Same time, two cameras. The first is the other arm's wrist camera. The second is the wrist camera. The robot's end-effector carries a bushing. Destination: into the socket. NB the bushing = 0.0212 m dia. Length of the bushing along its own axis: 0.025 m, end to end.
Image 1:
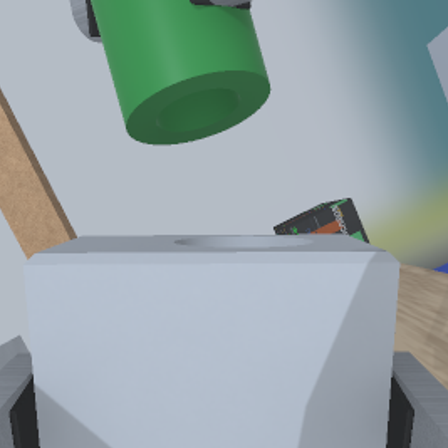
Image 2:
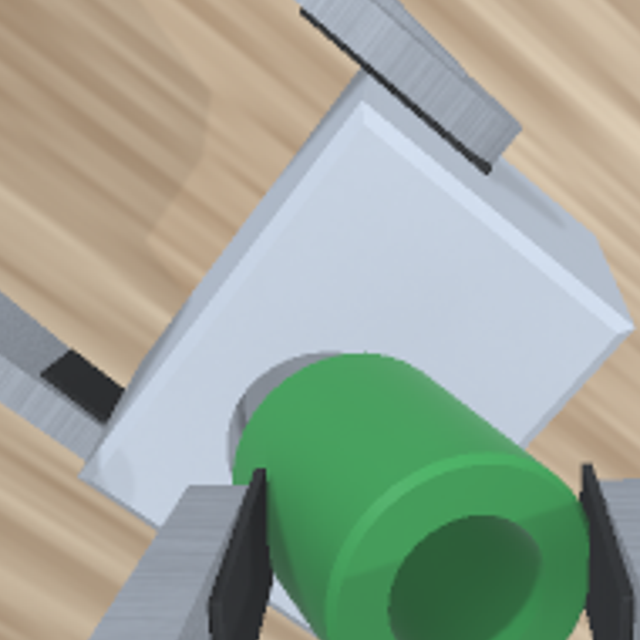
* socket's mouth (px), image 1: (243, 241)
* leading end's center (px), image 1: (198, 111)
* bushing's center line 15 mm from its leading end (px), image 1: (170, 8)
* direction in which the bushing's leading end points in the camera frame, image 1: [0.27, 0.96, 0.01]
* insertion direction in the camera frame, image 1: [0.01, 0.95, 0.31]
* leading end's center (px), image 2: (350, 471)
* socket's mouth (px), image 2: (332, 453)
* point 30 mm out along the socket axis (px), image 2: (310, 600)
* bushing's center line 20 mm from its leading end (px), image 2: (441, 566)
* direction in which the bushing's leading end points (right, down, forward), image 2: [-0.39, -0.41, 0.82]
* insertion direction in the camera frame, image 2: [-0.01, -0.47, 0.88]
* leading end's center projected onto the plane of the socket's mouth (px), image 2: (359, 395)
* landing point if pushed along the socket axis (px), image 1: (200, 242)

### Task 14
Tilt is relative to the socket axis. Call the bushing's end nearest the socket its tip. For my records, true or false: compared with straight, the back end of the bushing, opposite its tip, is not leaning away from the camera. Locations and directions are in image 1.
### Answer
False

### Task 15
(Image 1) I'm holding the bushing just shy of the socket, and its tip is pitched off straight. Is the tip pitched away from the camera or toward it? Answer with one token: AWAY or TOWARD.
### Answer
TOWARD

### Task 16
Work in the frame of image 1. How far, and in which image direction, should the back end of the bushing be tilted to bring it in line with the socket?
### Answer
15° to the right

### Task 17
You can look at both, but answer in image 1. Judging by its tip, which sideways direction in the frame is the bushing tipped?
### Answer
Right

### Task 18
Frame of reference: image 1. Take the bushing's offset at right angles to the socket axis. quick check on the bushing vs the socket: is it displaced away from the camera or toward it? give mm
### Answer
toward the camera, 1.7 mm

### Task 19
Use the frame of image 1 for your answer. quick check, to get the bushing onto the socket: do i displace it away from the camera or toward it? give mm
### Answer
away from the camera, 1.7 mm

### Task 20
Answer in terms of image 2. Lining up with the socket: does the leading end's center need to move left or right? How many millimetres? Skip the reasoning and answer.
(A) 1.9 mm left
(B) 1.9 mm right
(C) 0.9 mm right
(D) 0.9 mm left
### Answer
A
